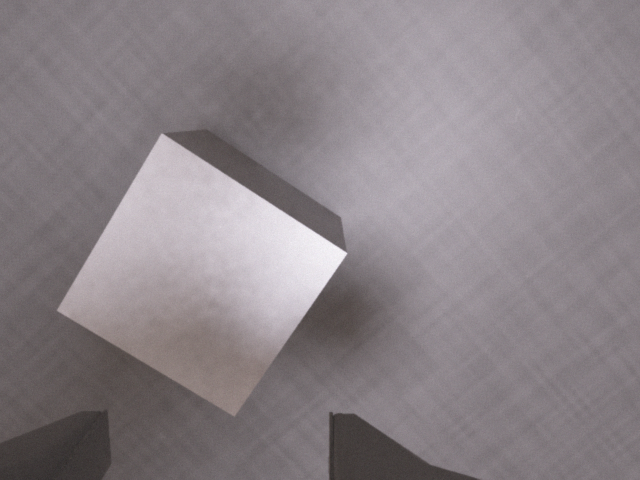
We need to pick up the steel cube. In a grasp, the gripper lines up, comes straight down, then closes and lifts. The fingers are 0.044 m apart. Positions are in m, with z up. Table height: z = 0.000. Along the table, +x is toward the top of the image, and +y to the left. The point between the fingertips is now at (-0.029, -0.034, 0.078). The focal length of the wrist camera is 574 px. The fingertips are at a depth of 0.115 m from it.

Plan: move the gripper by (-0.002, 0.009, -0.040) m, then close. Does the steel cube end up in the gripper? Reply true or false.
false
